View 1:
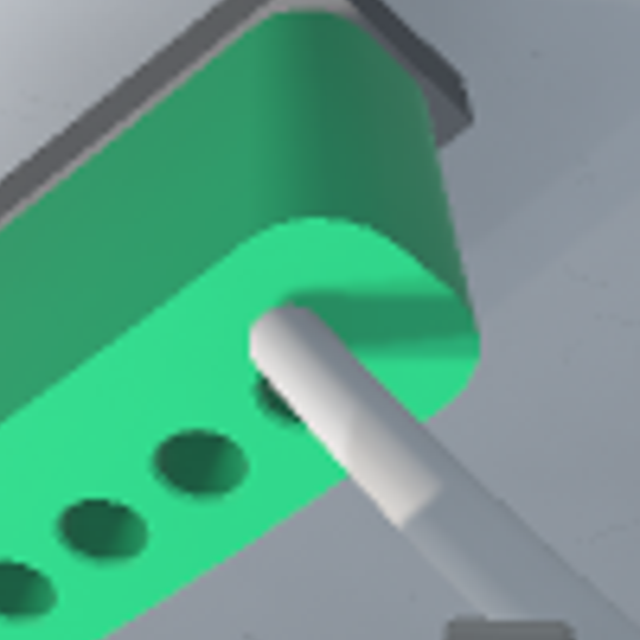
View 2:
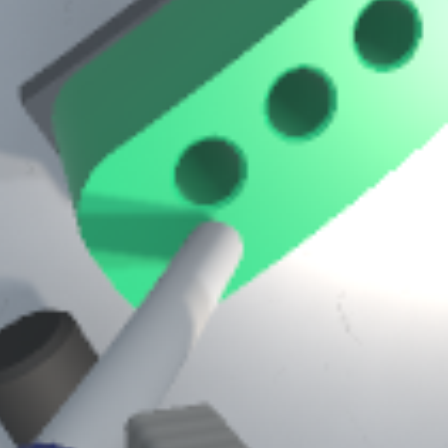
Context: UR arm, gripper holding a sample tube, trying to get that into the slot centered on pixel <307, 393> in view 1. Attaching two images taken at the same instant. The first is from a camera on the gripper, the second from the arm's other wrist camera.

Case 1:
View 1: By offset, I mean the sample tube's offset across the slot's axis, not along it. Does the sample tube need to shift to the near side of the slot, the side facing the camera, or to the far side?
far
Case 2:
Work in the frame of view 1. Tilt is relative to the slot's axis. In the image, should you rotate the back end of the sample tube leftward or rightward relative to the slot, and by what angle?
Leftward, 23.6°
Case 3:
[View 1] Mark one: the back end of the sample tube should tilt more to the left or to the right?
left
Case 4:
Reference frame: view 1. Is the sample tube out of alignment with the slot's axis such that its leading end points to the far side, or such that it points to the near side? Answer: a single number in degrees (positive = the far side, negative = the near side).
+2.0
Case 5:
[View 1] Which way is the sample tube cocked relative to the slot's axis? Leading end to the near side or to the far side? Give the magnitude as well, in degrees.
Far side, 2.0°
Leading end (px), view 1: (282, 335)
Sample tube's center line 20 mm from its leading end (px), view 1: (375, 438)
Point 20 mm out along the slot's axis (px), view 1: (316, 511)
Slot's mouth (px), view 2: (209, 174)
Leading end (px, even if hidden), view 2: (215, 246)
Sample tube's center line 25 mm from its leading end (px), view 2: (173, 313)
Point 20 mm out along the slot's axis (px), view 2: (242, 221)
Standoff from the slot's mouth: 2.8 mm
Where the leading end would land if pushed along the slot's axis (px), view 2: (211, 239)
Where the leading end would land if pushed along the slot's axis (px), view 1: (282, 320)
